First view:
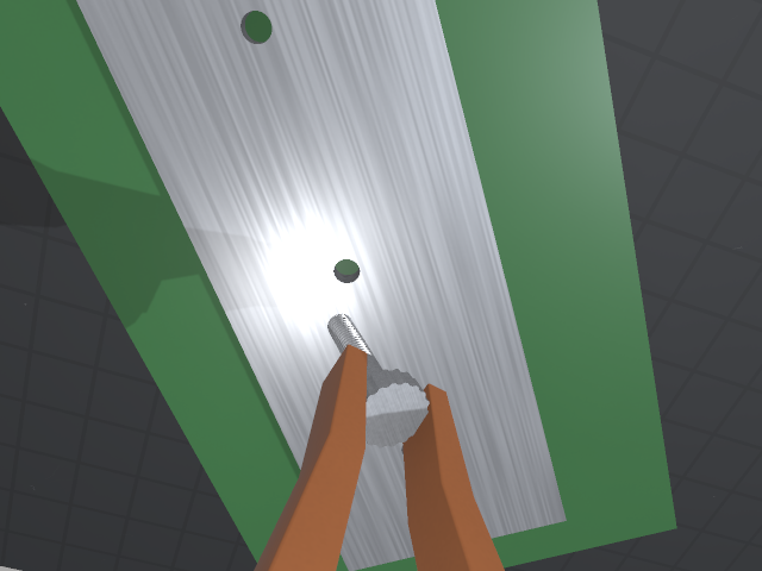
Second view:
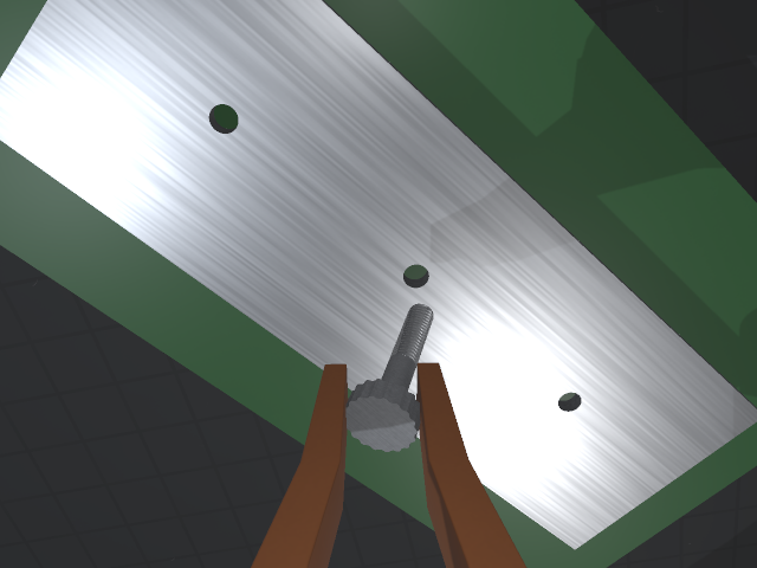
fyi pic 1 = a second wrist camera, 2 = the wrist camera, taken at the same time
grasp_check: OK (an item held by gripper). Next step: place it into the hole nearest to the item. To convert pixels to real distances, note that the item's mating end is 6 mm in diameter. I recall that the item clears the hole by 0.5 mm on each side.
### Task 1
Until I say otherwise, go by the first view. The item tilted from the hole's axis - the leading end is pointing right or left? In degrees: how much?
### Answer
left, 19°

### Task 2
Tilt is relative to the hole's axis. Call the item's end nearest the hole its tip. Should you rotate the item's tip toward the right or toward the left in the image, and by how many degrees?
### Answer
Toward the right, 19°

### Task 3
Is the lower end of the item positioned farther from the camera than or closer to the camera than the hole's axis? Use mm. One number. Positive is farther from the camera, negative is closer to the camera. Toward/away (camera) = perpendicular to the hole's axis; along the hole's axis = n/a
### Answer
2.3

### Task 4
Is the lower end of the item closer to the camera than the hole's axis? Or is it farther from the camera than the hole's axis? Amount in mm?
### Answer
farther, 2.3 mm
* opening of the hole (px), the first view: [346, 271]
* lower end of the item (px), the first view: [339, 324]
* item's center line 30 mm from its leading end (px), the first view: [383, 399]
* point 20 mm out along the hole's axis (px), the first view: [343, 306]
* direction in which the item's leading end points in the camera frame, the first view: [-0.33, -0.42, 0.84]
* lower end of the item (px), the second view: [421, 313]
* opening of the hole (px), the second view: [416, 276]
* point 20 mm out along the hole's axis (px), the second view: [421, 312]
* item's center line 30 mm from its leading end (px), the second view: [386, 405]
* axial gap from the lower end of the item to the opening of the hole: 24.9 mm
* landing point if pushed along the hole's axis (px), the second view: [414, 268]
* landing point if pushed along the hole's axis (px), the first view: [343, 279]
